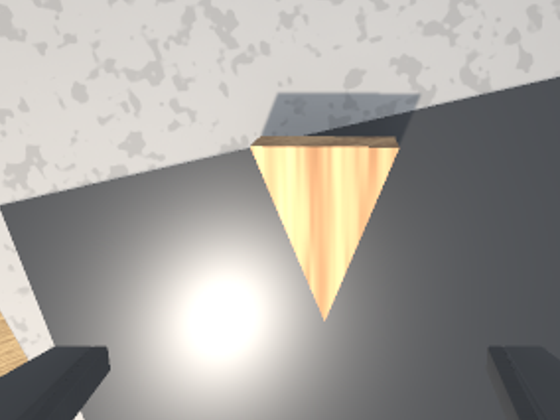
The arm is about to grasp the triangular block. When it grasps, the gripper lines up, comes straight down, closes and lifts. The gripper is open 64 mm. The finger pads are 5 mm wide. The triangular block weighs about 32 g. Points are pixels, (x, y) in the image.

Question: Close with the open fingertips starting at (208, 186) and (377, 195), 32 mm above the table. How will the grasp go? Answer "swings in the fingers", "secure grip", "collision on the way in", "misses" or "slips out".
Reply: misses
